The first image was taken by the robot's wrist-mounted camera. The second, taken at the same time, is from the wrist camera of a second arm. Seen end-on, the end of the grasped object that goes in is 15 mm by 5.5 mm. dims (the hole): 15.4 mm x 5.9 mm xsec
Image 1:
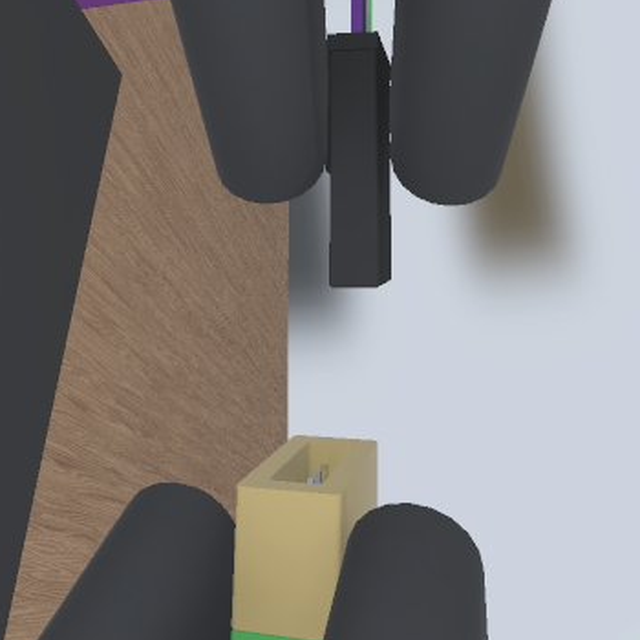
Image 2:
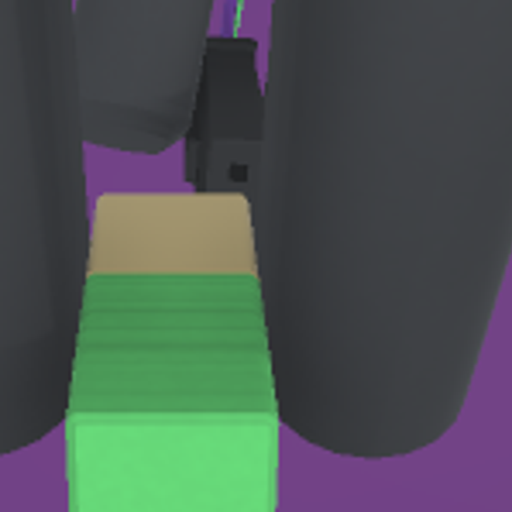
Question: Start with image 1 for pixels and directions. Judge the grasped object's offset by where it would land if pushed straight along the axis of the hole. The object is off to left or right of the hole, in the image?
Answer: Right

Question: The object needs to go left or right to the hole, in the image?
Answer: Left

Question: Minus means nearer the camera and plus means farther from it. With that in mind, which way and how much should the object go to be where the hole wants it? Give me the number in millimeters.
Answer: +1.1 mm
